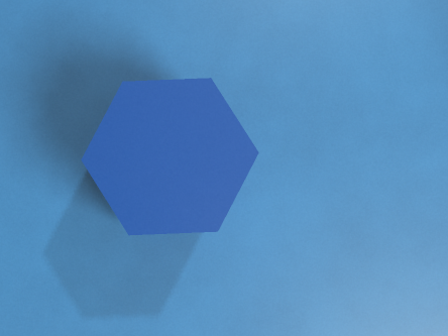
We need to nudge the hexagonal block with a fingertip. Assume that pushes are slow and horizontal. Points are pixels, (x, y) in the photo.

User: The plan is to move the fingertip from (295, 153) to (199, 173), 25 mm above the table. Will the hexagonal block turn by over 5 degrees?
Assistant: Yes
